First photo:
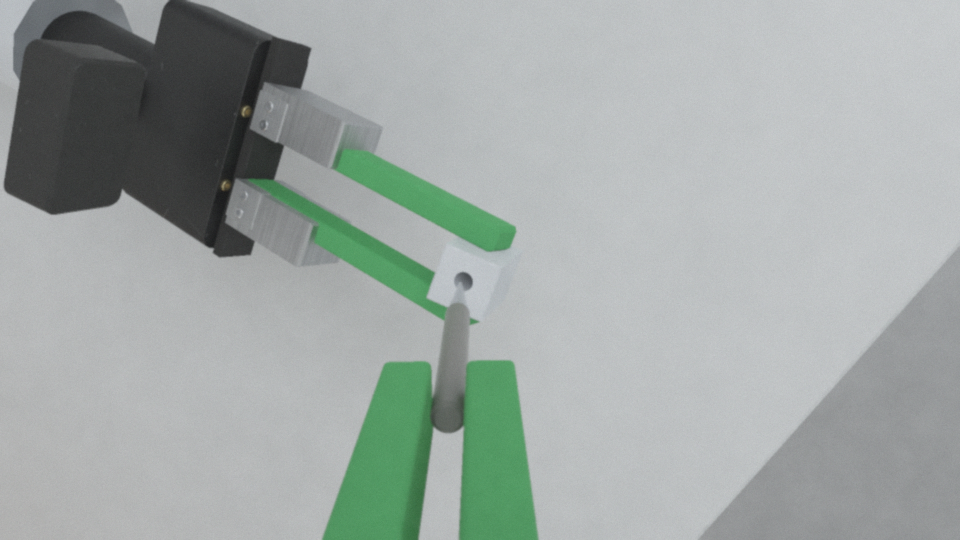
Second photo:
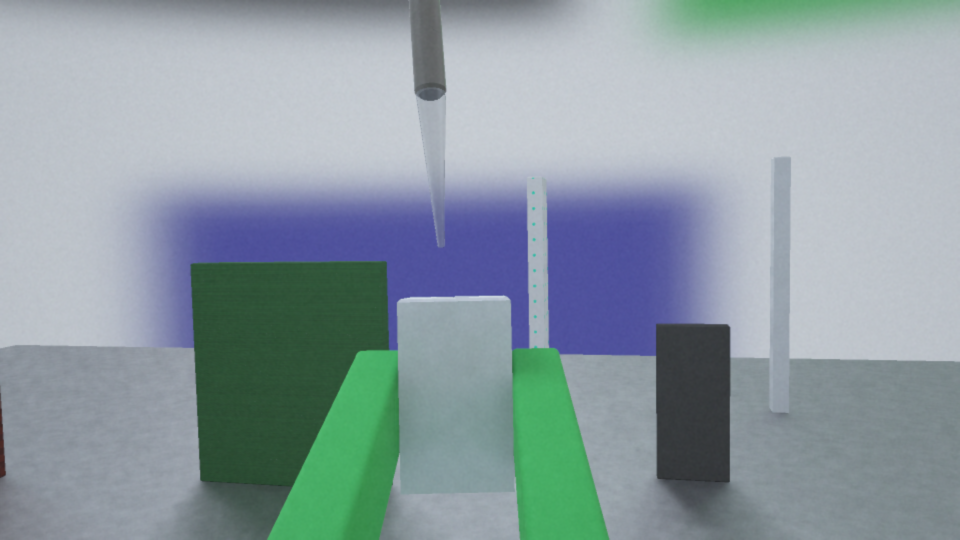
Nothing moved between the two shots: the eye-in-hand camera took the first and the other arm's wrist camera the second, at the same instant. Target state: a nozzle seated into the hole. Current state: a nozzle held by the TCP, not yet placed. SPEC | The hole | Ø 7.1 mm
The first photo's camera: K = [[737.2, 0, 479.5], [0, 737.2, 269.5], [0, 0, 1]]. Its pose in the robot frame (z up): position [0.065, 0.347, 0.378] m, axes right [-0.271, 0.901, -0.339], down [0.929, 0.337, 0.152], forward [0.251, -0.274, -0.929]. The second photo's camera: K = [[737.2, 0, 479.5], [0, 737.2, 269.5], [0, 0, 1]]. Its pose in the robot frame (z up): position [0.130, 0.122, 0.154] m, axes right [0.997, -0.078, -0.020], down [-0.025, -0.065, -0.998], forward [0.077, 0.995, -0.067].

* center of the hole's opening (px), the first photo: (463, 281)
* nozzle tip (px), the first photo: (460, 283)
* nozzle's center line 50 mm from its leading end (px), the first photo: (456, 328)
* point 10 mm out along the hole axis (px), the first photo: (455, 287)
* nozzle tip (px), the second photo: (441, 246)
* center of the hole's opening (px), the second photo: (452, 297)
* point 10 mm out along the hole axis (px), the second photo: (451, 248)
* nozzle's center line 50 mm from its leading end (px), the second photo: (426, 36)
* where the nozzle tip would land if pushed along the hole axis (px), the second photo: (442, 297)
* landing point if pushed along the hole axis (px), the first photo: (469, 277)
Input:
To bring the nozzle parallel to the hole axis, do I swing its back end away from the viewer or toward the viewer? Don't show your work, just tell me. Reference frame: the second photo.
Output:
toward
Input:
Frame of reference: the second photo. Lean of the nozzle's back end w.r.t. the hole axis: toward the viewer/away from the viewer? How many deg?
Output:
away, 15.1°
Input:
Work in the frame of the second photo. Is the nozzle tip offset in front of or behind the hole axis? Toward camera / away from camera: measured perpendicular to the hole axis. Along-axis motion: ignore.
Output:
behind
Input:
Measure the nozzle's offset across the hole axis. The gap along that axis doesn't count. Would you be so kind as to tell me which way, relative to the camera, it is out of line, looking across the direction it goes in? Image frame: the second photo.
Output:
Away from the camera
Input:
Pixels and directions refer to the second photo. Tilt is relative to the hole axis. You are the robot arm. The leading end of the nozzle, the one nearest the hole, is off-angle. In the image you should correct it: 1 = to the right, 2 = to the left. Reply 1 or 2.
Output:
2
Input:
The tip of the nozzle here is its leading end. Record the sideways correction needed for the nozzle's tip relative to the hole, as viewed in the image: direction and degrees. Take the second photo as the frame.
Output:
Left, 2.7°
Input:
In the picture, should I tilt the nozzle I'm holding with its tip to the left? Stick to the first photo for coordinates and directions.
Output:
No
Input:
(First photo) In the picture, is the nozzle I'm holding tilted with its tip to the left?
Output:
Yes
